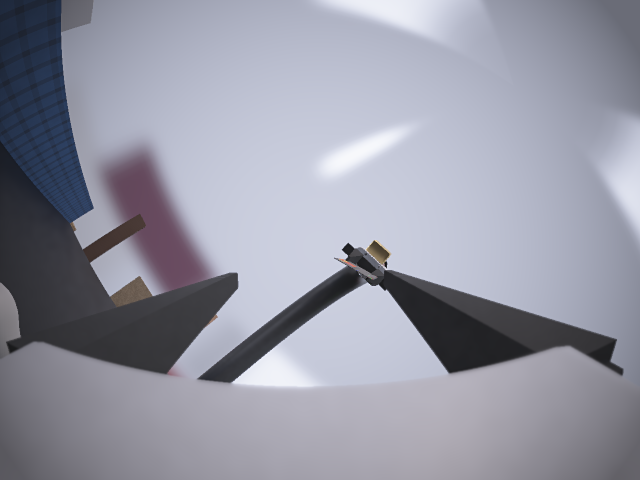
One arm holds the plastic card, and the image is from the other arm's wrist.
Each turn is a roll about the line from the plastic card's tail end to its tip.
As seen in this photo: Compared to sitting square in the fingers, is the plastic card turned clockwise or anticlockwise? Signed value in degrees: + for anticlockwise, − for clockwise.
14
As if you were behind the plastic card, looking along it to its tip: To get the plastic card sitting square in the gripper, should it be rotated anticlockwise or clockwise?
anticlockwise
